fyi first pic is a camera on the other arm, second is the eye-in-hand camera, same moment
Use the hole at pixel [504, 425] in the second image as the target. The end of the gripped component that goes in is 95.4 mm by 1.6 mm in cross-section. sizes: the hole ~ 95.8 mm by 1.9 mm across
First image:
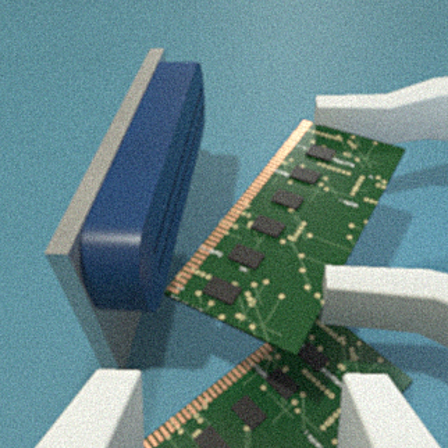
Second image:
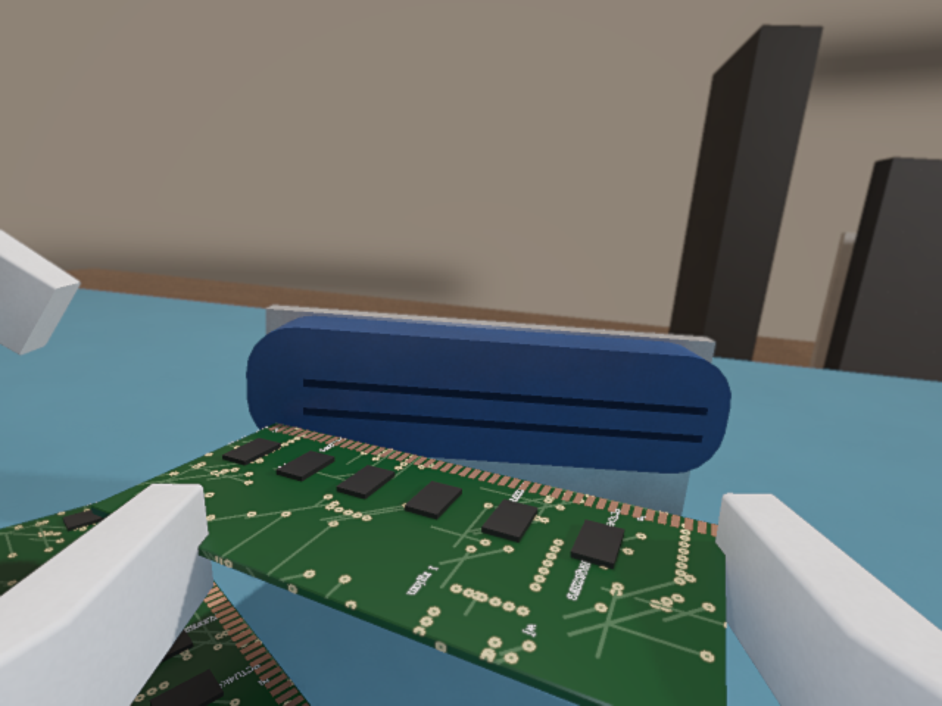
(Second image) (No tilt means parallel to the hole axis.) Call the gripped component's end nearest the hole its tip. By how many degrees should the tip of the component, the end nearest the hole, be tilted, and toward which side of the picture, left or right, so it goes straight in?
25° to the left
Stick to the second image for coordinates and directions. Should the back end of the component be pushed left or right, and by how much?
Right, 25°
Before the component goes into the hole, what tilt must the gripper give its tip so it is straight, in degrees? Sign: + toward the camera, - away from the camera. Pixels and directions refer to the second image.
+2°
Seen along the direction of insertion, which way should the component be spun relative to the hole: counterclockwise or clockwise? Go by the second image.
It should be spun clockwise.
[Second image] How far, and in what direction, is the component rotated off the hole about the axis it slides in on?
3 degrees counterclockwise
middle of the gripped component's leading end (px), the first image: (245, 192)
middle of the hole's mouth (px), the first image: (185, 171)
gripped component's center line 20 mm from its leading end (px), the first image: (298, 211)
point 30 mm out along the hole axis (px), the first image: (269, 173)
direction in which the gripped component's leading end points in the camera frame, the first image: [-0.88, -0.36, 0.33]
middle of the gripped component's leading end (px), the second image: (459, 468)
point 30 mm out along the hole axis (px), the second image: (514, 487)
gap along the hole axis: 22.2 mm
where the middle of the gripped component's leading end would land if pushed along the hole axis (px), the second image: (461, 425)
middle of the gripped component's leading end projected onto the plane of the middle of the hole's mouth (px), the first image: (180, 190)
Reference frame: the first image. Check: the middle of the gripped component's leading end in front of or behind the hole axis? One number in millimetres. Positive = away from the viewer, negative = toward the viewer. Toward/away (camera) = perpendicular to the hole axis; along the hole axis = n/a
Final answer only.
-7.6
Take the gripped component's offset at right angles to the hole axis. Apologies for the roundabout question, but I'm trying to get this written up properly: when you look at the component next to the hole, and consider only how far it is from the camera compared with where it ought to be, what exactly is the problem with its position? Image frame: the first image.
It's too close to the camera
